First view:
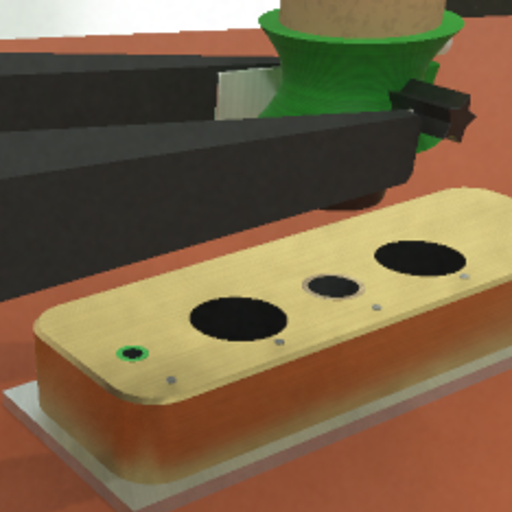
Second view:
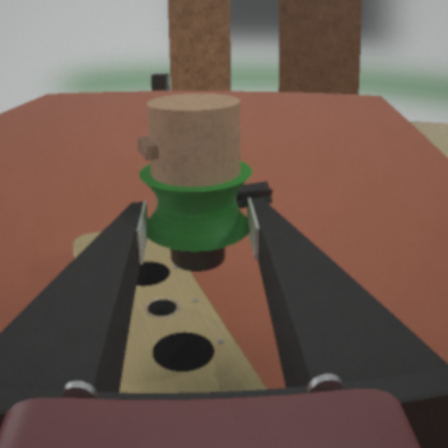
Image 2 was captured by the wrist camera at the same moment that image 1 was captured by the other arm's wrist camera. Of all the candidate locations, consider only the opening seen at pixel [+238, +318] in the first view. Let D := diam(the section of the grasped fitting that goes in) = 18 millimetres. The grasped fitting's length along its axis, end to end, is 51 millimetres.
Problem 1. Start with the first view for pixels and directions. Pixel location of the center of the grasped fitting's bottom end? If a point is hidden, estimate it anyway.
[335, 195]
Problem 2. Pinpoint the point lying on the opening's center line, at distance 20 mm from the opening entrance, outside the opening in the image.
[245, 225]
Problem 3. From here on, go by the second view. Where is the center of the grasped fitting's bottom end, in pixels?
[198, 258]
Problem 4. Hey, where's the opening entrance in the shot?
[183, 351]
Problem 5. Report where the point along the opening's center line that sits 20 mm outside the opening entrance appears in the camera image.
[180, 301]
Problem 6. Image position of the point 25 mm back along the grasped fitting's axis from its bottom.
[196, 186]
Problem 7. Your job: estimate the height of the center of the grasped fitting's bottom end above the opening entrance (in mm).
26.1
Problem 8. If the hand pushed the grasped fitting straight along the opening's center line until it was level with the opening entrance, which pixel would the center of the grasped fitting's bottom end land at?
[200, 322]
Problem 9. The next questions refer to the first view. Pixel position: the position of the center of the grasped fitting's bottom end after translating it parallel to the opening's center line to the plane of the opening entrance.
[319, 320]
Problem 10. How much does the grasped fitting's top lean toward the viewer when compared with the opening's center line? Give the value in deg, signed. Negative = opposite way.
0
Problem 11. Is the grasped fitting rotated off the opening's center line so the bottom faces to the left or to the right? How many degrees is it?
0 deg
